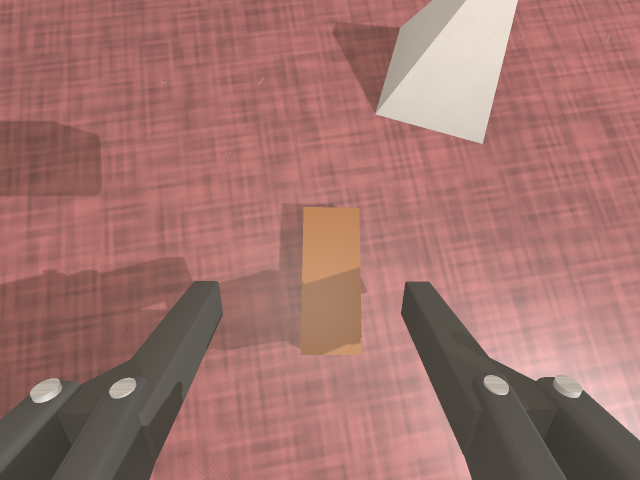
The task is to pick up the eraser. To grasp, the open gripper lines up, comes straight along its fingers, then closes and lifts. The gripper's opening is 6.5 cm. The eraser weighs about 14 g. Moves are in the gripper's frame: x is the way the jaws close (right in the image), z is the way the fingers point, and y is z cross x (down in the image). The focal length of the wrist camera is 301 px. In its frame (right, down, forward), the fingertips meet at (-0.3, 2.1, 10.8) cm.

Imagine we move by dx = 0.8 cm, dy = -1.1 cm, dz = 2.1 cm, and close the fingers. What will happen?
It's held firmly, and lifts cleanly.

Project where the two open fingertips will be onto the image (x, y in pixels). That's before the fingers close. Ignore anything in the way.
(253, 245) and (412, 246)

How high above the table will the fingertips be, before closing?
1.4 cm

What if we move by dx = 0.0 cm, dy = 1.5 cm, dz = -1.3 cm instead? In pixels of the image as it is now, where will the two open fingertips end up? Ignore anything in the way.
(215, 360) and (408, 359)

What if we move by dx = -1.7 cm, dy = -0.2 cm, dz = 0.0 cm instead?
(172, 294) and (357, 294)

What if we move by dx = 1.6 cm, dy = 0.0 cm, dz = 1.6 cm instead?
(270, 276) and (429, 276)

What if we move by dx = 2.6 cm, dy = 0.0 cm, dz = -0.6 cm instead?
(292, 308) and (482, 308)
